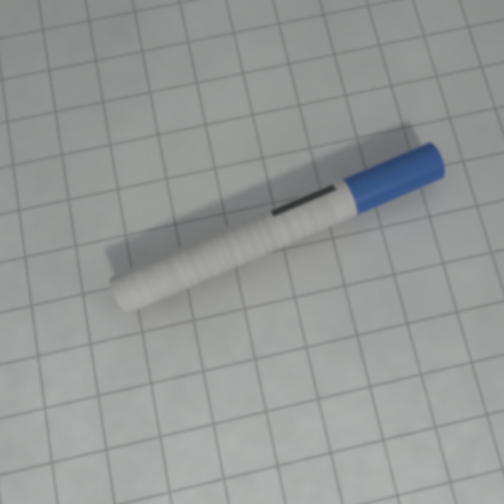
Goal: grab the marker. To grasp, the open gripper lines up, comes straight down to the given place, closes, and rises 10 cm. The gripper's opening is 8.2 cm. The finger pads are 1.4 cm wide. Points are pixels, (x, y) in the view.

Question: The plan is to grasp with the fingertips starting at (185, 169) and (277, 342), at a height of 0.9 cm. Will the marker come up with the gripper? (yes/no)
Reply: yes
